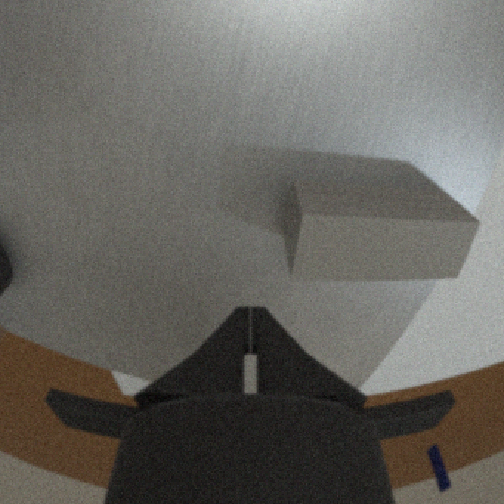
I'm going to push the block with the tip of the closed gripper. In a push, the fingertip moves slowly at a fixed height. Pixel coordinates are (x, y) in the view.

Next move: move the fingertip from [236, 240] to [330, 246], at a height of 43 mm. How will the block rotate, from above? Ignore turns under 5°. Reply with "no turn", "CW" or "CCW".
no turn
